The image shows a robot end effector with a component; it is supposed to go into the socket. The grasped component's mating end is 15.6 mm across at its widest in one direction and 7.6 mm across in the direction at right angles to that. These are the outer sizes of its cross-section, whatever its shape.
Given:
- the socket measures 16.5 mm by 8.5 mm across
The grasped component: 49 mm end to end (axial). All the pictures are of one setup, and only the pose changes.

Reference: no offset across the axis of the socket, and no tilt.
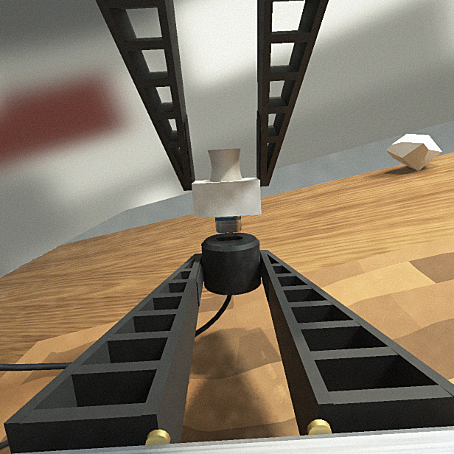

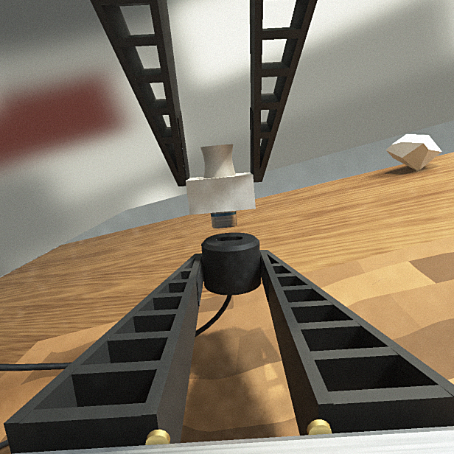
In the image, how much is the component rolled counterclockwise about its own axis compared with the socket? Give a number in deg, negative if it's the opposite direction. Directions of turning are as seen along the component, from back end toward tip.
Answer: 0
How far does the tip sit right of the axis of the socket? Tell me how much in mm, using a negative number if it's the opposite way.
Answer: -2.3
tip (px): (224, 226)
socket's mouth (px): (229, 238)
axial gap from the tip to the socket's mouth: 7.2 mm

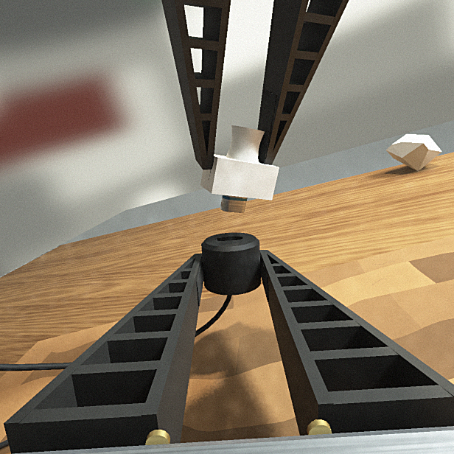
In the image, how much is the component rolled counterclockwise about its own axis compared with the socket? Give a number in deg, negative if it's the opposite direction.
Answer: +21
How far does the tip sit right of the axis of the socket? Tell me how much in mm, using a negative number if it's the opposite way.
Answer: +2.8
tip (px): (232, 210)
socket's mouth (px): (229, 238)
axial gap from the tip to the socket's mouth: 17.1 mm

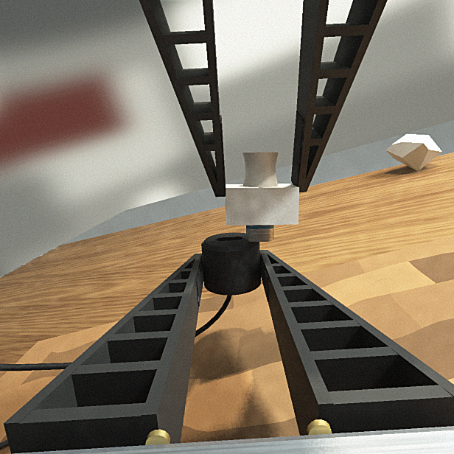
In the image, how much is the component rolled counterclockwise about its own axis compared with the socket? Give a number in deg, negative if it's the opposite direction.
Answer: 0
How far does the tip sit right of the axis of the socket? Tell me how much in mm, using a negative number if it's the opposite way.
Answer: +18.1
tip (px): (259, 239)
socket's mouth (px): (229, 238)
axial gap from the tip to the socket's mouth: 1.7 mm

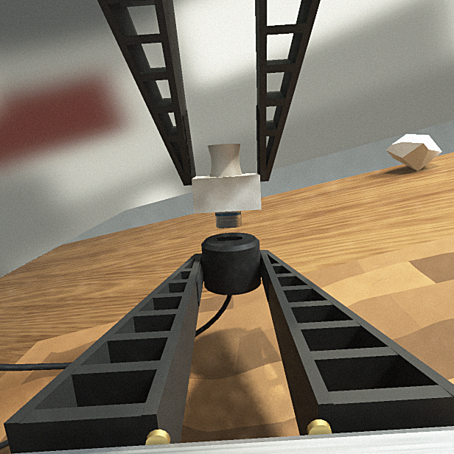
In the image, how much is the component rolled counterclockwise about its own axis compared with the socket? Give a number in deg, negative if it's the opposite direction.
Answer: 0
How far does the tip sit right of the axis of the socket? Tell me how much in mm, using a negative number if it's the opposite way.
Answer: +0.3
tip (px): (228, 226)
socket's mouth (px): (229, 238)
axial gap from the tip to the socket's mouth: 7.4 mm

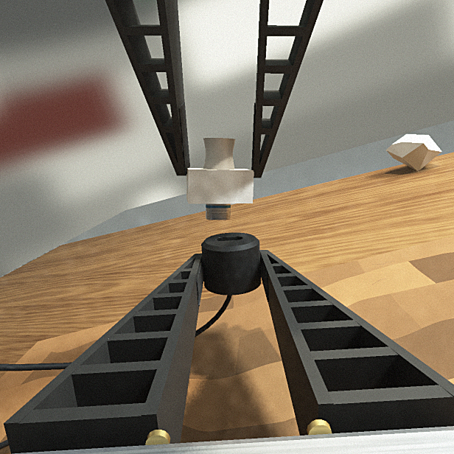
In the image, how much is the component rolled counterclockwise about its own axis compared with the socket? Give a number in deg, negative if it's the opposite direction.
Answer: +11
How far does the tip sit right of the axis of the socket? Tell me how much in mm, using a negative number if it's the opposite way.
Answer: -6.1
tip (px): (218, 218)
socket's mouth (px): (229, 238)
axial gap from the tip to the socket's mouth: 11.5 mm

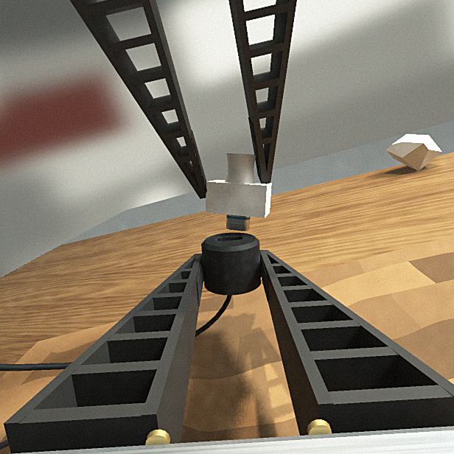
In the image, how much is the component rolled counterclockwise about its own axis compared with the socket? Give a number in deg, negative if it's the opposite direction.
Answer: -16
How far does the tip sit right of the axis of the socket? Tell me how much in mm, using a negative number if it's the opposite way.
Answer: +5.7
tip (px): (237, 229)
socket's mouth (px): (229, 238)
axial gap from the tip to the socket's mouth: 2.0 mm

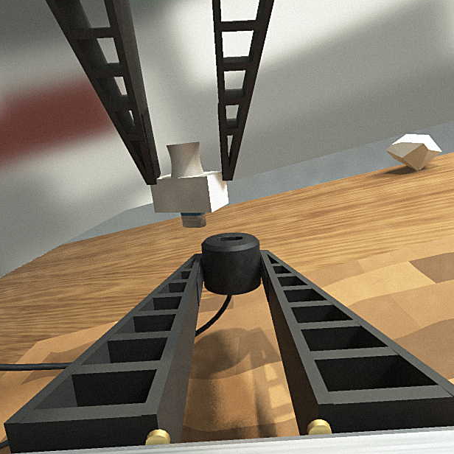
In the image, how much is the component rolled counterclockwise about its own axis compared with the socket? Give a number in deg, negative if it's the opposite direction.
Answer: -25
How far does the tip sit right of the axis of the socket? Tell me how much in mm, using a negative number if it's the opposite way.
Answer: -20.4
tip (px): (194, 225)
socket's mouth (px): (229, 238)
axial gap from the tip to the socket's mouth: 9.3 mm
